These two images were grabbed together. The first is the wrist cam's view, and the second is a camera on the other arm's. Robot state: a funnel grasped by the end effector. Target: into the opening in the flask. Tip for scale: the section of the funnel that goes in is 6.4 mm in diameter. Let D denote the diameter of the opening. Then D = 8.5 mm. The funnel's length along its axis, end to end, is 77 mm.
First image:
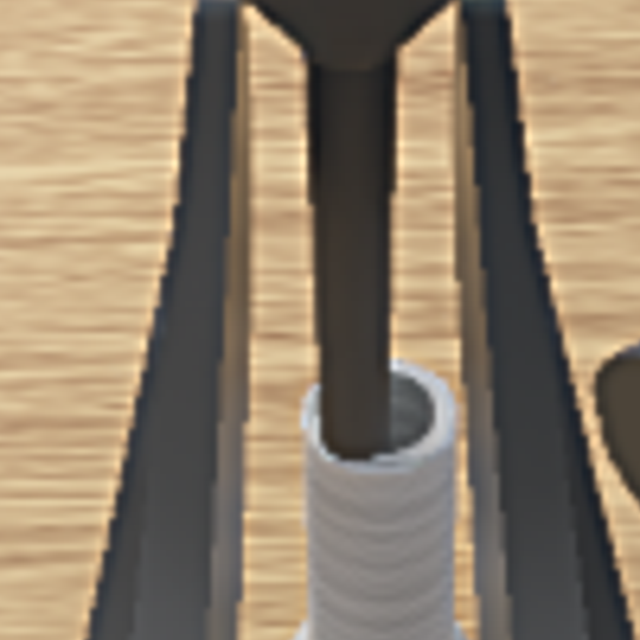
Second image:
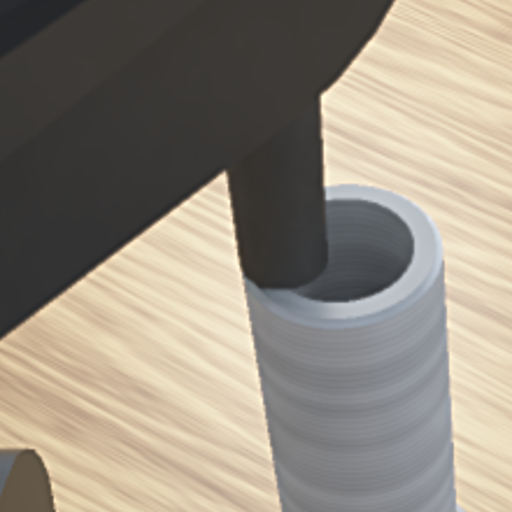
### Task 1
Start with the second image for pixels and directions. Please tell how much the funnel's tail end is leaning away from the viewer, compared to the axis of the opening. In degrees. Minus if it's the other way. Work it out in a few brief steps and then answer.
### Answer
If it were straight, the funnel would be seen about 45° from end-on
It's seen about 47° from end-on
Its tail end leans 47 - 45 = 2° away from the viewer, so its tip points toward the viewer
=> 2
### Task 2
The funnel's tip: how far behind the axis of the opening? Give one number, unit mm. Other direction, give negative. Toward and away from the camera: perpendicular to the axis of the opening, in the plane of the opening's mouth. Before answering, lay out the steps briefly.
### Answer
The second image: tip at [283, 258], opening at [341, 249]
The first image: tip at [353, 436], opening at [380, 411]
Let g be the gap along the axis, d the offset away from the second image's camera, and s the offset to the right in the second image
s ≈ -3.4 mm
In the second image it looks -0.2 mm out along the axis: 0.71 g + 0.7 d + 0.01 s = -0.2
In the first image it looks -2.0 mm across the axis (right is positive): -0.73 d + 0.68 s = -2.0
Solving: g = 0.2 mm, d = -0.4 mm
=> -0.4
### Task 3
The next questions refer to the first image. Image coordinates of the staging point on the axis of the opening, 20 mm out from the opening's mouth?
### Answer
[379, 218]
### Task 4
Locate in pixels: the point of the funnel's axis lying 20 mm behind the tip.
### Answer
[352, 234]
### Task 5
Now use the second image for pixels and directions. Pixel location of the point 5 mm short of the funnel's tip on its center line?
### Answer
[277, 192]
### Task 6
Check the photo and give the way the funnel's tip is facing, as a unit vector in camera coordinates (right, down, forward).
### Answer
[0.03, 0.66, 0.75]
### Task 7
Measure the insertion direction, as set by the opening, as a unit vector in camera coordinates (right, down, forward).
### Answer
[0.06, 0.63, 0.77]
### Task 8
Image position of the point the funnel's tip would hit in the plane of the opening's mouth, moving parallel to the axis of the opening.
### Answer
[283, 262]
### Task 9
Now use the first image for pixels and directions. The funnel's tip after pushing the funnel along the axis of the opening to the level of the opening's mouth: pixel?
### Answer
[353, 439]
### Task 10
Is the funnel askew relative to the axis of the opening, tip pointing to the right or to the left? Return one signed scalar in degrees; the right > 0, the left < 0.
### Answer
0
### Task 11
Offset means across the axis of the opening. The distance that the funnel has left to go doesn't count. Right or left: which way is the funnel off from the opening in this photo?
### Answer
It's off to the left.
